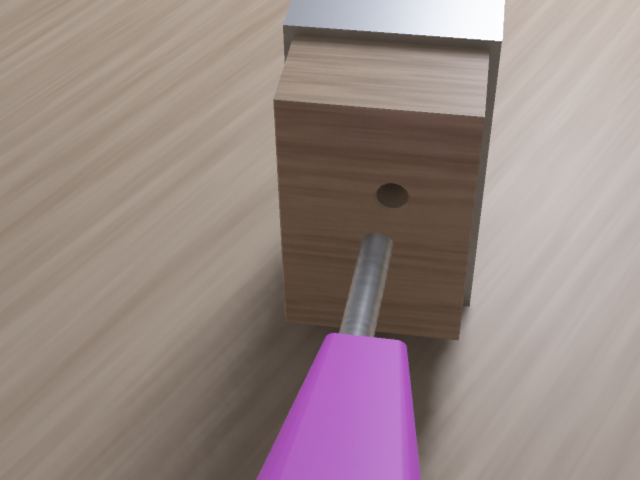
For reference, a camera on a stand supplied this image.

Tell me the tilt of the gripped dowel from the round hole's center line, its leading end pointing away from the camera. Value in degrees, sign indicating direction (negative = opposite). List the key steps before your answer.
If it were straight, the gripped dowel would be seen about 44° from end-on
It's seen about 51° from end-on
Its tail end leans 51 - 44 = 7° further from the camera, so its leading end points nearer to the camera
=> -7
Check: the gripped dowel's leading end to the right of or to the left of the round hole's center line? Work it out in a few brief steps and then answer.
Leading end at x=377, y=243, round hole at x=392, y=197
Gap along the axis ≈ 13.3 mm
Pushed straight in, it lands at x=384, y=200
Its miss has a component of 6.5 px to the left
Scale that way ≈ 4.77 px/mm
Offset = 6.5 / 4.77 = 1.4 mm
=> left
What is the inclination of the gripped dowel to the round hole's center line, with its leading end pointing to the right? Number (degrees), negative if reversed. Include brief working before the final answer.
Leading end at x=377, y=243
20 mm back along its center line: x=359, y=323
If it were straight, that would be at x=365, y=316
The difference has a component of 4.8 px to the left
At about 5.31 px/mm, that's 4.8 / 5.31 = 0.9 mm
Its tail end leans asin(0.9 / 20) = 3° that way, so its leading end points to the right
=> 3
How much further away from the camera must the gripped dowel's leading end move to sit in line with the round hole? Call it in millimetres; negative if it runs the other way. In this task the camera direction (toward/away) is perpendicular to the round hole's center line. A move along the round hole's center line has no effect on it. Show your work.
Leading end at x=377, y=243, round hole at x=392, y=197
Gap along the axis ≈ 13.3 mm
Pushed straight in, it lands at x=384, y=200
Its miss has a component of 4.2 px further from the camera
Scale that way ≈ 3.59 px/mm
Offset = 4.2 / 3.59 = 1.2 mm
=> -1.2
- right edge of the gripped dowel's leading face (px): x=393, y=246
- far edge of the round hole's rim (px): x=390, y=209
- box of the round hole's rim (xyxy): [376, 184, 408, 209]
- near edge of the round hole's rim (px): x=394, y=185
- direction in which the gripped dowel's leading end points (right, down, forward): [0.21, -0.76, 0.62]
